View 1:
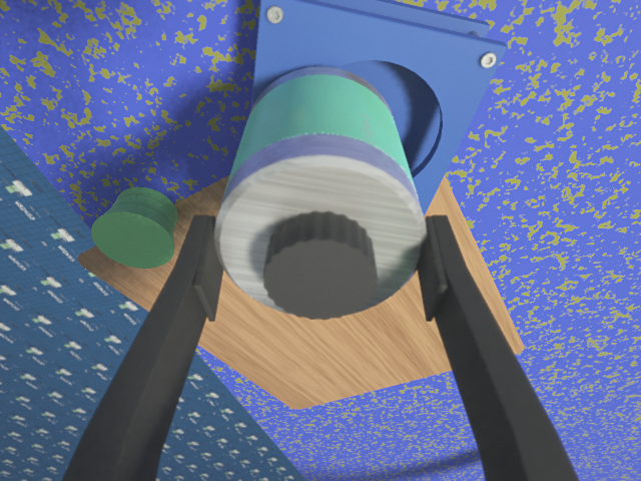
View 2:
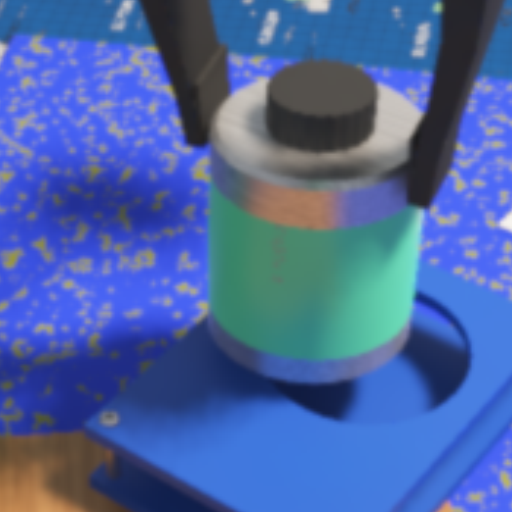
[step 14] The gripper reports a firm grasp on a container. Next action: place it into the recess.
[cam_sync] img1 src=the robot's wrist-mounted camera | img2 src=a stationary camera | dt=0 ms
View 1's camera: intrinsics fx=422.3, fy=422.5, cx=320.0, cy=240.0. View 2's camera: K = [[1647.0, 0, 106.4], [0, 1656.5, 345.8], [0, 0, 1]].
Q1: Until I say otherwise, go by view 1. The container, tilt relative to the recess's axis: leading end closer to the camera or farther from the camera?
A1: farther
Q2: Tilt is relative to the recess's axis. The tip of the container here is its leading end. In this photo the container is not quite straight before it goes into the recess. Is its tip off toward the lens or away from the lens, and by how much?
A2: Away from the lens, 5°
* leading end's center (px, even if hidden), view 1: (320, 141)
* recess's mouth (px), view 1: (365, 136)
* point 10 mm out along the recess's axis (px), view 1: (367, 149)
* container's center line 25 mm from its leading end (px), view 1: (320, 171)
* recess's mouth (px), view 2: (364, 348)
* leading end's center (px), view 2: (307, 322)
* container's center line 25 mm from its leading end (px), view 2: (311, 256)
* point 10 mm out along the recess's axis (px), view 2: (366, 324)
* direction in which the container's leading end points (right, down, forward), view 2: [0.03, 0.78, 0.63]
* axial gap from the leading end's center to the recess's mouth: 3.7 mm
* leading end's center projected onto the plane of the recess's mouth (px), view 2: (307, 330)
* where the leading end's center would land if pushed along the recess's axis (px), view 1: (320, 136)
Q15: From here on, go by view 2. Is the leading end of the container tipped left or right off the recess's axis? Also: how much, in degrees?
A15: 1° left
